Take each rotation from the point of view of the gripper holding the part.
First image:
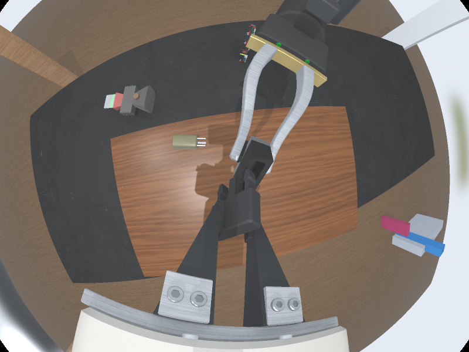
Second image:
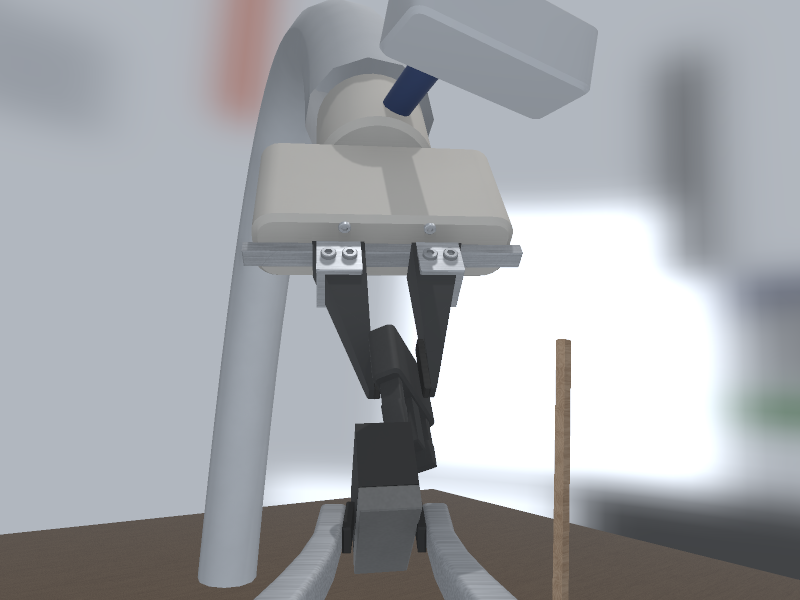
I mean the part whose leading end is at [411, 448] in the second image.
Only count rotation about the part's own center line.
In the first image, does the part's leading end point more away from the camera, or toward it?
Away
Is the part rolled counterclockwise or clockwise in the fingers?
Clockwise
